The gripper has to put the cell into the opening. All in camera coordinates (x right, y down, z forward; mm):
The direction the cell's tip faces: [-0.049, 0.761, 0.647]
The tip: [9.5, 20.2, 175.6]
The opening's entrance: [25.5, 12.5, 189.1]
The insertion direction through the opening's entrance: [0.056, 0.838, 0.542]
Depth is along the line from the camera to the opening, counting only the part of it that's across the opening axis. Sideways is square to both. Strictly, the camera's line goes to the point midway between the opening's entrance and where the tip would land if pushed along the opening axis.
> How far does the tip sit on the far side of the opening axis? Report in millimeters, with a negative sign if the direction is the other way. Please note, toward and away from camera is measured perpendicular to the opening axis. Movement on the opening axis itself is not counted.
-16.7
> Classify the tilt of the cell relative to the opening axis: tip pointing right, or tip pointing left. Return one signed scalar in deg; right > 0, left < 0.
-7
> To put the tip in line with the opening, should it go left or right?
right
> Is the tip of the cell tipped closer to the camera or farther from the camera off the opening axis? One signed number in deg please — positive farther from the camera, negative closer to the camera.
+7
